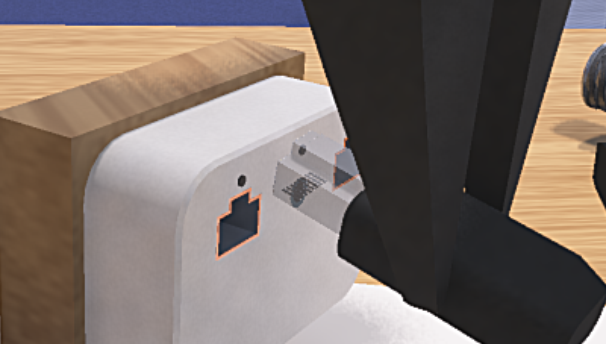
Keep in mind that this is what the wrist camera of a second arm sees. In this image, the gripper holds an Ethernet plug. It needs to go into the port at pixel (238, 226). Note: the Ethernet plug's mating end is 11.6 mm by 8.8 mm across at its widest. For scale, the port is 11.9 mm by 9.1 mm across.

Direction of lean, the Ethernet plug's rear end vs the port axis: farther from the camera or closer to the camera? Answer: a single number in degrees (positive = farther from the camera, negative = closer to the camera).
3

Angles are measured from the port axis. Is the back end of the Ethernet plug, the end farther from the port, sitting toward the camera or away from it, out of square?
Away from it

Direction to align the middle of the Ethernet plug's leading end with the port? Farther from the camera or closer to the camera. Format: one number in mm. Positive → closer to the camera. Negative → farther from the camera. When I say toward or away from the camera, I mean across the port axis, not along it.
-6.7

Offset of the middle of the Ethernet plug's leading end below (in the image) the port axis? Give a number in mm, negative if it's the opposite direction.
-12.8

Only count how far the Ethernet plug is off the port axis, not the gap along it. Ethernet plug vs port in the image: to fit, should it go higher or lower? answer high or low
low

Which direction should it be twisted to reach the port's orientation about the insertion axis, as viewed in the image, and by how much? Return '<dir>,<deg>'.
clockwise,9

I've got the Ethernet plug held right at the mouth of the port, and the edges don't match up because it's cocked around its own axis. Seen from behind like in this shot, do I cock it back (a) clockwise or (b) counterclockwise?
a
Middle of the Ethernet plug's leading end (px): (296, 163)
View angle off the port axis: 60 degrees
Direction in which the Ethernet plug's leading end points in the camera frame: [-0.78, -0.45, 0.45]
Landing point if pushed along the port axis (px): (241, 148)
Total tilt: 13 degrees
